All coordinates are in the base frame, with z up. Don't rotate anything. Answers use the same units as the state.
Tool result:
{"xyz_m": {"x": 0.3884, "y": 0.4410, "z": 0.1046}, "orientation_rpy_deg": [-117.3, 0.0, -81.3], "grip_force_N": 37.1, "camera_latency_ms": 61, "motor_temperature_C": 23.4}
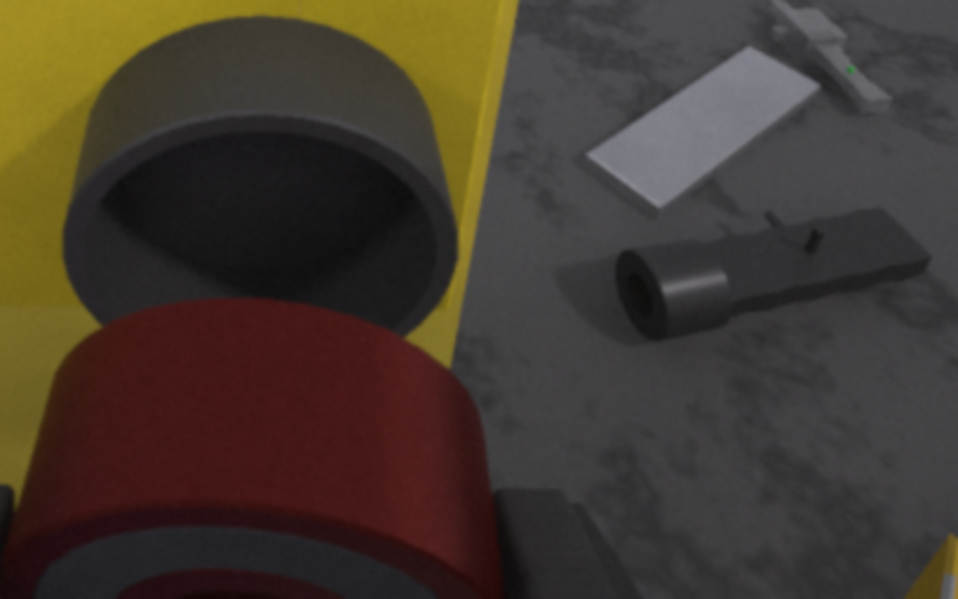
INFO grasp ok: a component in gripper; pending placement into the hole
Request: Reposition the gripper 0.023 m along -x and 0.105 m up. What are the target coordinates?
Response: {"x": 0.3654, "y": 0.4410, "z": 0.2096}
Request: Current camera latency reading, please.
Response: 61 ms
